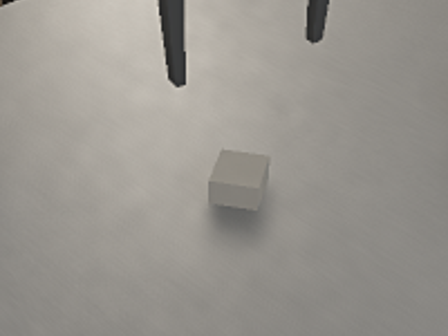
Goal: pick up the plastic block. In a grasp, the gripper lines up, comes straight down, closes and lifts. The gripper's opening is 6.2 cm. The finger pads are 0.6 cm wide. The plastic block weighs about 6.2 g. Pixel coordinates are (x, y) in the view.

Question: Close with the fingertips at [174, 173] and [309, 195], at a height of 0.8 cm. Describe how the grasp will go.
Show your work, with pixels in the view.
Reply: Way in: clear.
The fingers overlap it by 0.4 cm from their tips.
Width at the pads: 2.2 cm
Once gripped, the pads press on it head-on.
Weight: about 6.2 g
Center of mass: [239, 179], 0.6 cm horizontally from the middle of where it's gripped
The pads can hold that.
Answer: It's held firmly, and lifts cleanly.
